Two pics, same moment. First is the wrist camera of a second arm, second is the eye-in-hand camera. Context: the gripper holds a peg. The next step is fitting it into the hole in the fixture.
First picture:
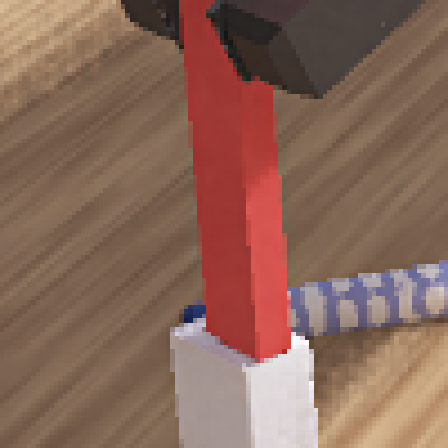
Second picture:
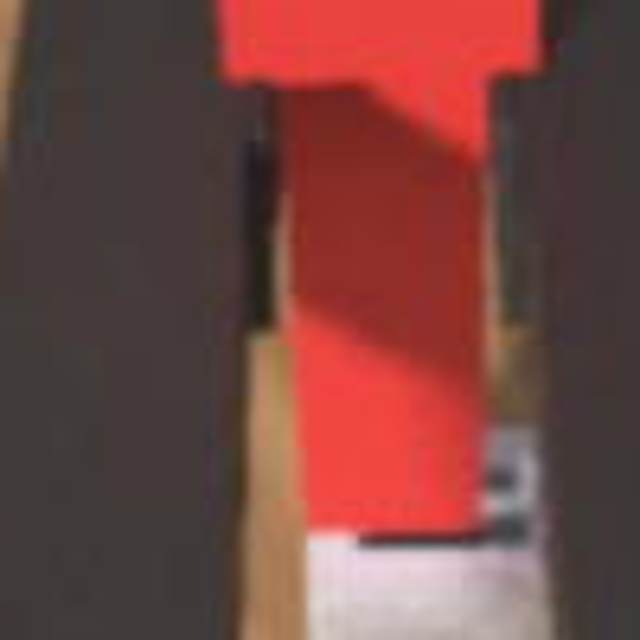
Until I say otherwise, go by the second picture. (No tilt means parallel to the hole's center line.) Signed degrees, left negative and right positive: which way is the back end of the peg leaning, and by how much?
-2°
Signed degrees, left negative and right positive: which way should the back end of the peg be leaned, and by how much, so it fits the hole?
+2°
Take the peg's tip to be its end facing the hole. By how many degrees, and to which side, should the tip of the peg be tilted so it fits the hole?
2° to the left
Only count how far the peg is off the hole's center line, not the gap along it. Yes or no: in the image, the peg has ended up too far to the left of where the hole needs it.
Yes
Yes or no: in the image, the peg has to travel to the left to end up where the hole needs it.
No
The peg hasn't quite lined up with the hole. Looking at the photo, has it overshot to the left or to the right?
It has overshot to the left.
